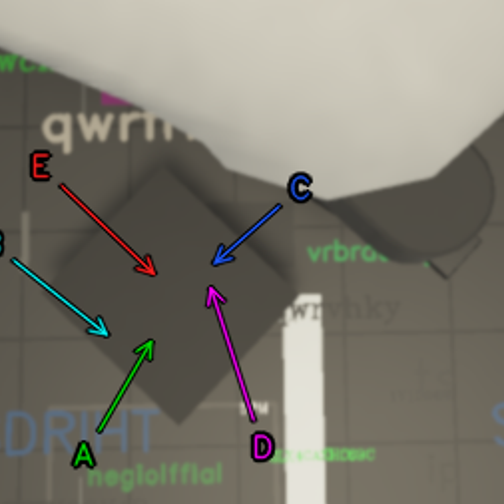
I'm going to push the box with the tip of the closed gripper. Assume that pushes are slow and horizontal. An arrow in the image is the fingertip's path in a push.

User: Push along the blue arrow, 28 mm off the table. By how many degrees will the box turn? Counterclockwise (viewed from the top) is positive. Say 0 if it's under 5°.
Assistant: 0
